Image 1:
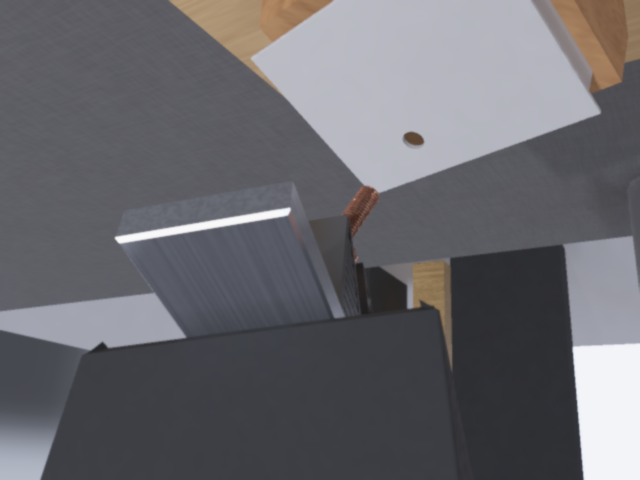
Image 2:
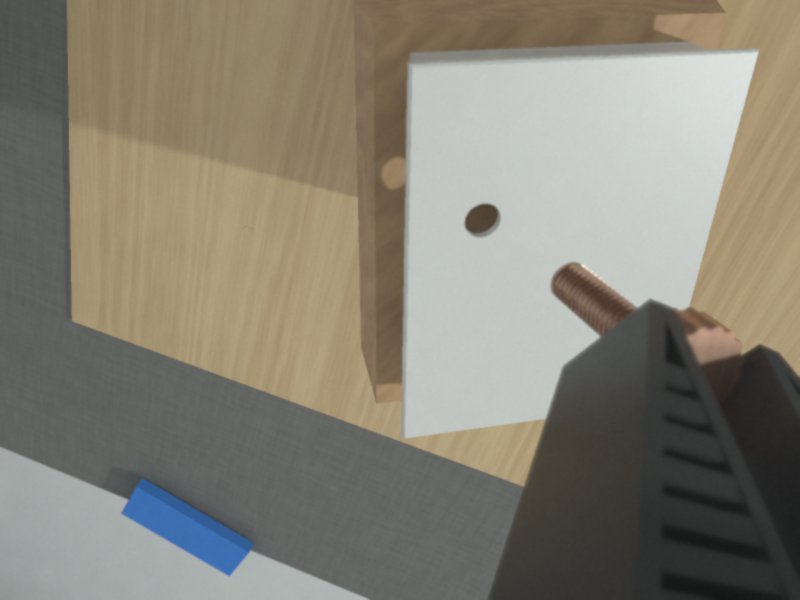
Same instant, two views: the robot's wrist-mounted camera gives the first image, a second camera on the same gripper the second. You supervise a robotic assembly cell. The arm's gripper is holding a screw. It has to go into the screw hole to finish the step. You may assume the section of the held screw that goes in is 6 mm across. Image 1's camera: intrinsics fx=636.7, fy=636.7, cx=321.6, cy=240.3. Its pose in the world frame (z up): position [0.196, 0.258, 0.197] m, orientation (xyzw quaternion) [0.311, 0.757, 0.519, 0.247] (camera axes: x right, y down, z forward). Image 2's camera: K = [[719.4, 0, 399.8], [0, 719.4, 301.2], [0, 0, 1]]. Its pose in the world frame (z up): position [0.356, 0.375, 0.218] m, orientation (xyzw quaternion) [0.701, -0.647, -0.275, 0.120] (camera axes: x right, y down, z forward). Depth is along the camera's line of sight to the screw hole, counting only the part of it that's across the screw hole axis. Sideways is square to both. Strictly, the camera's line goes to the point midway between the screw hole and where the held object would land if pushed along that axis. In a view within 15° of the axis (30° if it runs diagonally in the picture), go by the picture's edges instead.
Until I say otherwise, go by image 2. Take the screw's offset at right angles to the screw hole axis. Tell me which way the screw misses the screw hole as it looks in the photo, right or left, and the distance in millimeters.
Right, 5 millimeters

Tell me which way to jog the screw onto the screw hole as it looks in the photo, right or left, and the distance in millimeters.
Left, 5 millimeters

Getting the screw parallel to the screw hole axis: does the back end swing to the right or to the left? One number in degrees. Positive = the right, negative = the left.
-8

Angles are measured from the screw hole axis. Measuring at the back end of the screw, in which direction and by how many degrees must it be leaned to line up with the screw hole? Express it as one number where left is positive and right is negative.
+8°
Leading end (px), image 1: (370, 193)
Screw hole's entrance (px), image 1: (413, 140)
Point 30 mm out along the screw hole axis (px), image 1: (382, 213)
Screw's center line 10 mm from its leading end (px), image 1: (353, 217)
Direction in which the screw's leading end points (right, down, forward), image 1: [0.48, -0.66, 0.58]
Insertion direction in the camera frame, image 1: [0.35, -0.74, 0.58]
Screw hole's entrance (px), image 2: (482, 220)
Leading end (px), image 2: (567, 279)
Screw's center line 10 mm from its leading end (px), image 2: (607, 312)
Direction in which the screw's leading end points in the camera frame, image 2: [-0.33, -0.46, 0.82]
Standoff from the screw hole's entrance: 26 mm
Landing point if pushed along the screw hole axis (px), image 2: (508, 204)
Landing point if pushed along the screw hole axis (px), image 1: (397, 132)
